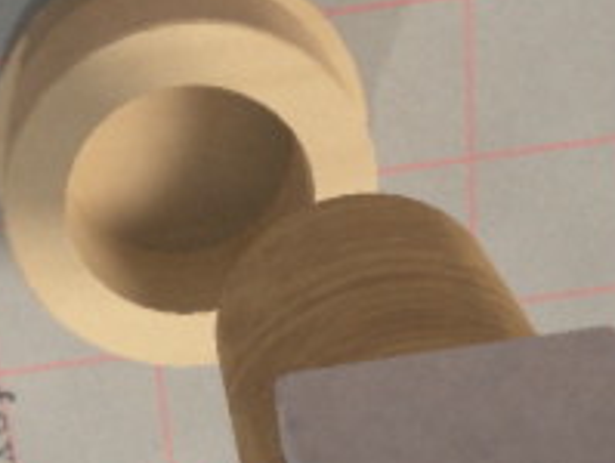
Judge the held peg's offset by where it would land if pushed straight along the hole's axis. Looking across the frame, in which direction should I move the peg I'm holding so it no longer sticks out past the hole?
To the left.
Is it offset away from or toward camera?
Away
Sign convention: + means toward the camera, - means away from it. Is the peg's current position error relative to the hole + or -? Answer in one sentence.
The error is -.
